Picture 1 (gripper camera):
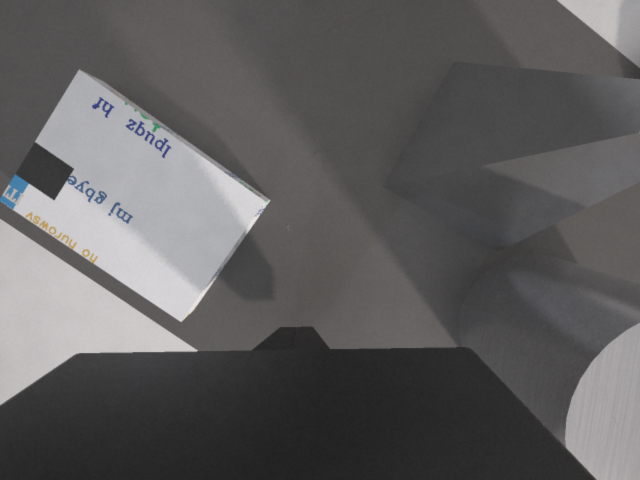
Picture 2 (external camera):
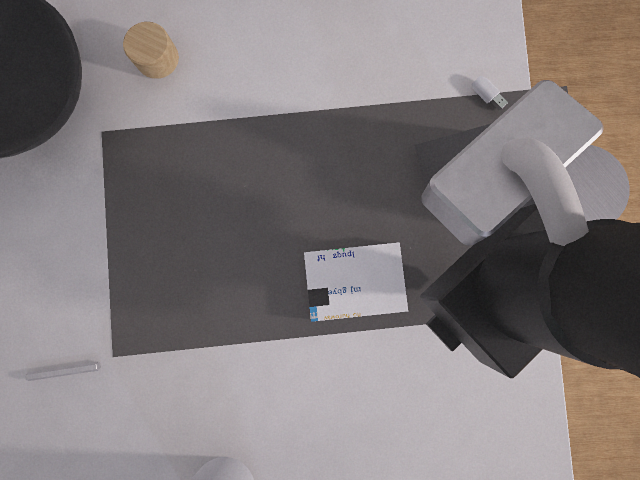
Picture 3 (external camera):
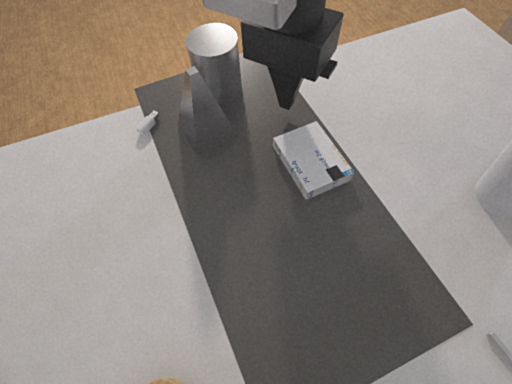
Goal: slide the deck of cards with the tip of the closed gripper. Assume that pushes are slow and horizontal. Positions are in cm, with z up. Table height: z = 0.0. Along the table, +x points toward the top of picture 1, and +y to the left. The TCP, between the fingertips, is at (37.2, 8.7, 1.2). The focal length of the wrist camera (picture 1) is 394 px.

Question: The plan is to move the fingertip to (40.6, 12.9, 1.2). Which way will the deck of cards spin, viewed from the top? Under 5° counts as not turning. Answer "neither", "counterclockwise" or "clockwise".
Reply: neither

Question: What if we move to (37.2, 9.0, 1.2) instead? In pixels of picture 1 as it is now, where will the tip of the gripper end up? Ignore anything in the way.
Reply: (291, 341)
